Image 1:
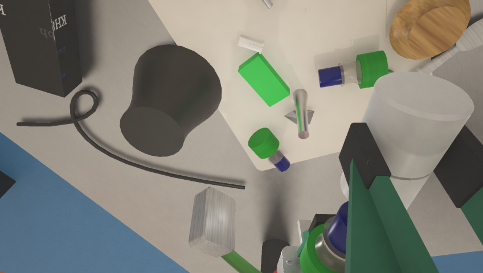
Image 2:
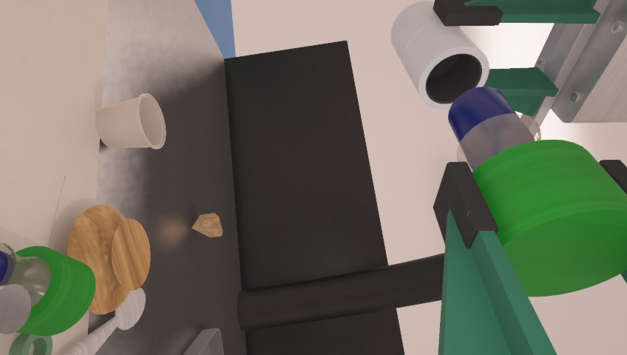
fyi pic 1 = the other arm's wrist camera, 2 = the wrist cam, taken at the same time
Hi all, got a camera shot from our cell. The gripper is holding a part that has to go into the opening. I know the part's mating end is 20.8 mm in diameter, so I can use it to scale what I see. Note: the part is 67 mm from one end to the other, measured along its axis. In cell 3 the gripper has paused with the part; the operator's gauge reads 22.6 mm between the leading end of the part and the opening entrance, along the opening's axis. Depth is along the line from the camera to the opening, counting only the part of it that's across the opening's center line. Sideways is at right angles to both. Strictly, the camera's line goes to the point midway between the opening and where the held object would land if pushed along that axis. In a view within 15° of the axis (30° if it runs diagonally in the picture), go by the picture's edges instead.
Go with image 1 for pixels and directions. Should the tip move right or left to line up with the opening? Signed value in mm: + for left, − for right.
-0.1
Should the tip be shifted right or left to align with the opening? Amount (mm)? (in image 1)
Right, 0.1 mm
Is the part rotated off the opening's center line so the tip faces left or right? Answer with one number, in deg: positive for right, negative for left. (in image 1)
4
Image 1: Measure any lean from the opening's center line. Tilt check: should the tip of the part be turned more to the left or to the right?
left
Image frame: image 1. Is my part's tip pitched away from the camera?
No.
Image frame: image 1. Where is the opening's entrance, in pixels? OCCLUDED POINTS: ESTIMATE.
x=373, y=189
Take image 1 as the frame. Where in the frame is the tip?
x=359, y=217
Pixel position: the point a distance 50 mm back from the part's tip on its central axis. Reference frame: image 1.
x=333, y=255
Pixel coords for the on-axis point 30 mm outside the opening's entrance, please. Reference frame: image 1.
x=356, y=224
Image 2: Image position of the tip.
x=475, y=109
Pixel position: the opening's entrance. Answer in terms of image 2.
x=453, y=80
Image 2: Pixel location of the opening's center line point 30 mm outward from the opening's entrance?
x=482, y=121
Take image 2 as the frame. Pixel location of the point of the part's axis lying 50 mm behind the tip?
x=533, y=207
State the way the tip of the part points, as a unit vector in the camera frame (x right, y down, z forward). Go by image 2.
[0.00, -0.69, 0.73]
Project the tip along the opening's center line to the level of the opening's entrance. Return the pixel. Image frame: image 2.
x=453, y=79
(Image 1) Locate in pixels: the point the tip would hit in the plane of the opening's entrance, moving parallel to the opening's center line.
x=373, y=189
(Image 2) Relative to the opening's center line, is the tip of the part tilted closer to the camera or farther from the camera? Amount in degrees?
Farther, 4°
